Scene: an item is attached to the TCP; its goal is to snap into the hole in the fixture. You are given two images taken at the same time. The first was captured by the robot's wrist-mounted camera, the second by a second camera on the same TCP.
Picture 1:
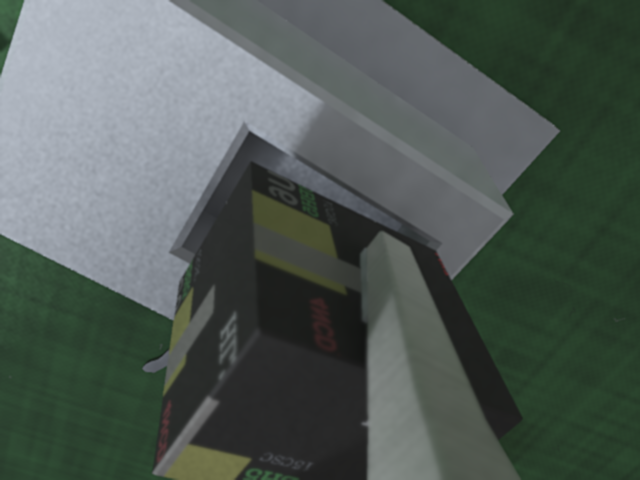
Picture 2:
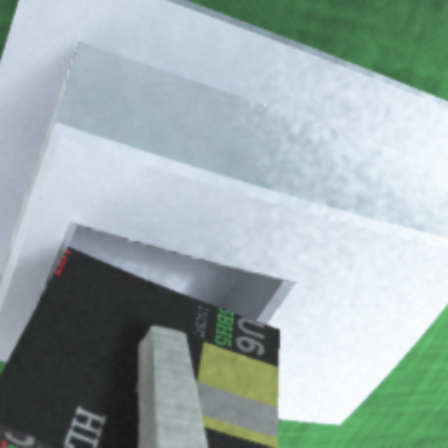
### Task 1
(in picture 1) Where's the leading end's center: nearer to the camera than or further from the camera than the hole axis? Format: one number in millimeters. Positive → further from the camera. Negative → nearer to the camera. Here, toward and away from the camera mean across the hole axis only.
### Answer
0
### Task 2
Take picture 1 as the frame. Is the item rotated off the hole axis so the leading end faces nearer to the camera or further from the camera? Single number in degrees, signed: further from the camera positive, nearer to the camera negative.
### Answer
-5
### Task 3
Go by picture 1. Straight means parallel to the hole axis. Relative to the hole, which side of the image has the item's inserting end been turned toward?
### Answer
Left
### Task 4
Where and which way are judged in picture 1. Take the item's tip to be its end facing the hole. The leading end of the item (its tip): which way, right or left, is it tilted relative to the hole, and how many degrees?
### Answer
Left, 11°
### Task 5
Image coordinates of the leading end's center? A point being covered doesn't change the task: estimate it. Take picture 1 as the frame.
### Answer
x=309, y=264
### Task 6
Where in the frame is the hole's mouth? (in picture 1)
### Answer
x=302, y=248
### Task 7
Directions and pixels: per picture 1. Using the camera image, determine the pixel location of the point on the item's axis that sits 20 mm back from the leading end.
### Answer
x=320, y=324
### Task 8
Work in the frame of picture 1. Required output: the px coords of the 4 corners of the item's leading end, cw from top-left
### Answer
x=251, y=162, x=432, y=250, x=353, y=341, x=182, y=279
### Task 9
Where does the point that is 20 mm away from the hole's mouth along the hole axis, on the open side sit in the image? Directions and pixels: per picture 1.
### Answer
x=295, y=295
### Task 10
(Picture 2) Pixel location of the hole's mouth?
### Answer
x=156, y=314
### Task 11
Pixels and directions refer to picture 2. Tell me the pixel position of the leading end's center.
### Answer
x=147, y=339
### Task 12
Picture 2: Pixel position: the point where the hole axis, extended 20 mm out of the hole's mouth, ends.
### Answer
x=157, y=379
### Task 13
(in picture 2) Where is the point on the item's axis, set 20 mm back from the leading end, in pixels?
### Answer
x=129, y=404
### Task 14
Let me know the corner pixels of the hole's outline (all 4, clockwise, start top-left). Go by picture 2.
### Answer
x=76, y=230, x=285, y=286, x=219, y=377, x=33, y=333
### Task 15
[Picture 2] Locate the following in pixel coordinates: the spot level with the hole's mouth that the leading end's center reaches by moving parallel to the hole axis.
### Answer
x=147, y=316
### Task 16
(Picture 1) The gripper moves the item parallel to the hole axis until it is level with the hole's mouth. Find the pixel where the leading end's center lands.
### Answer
x=311, y=248
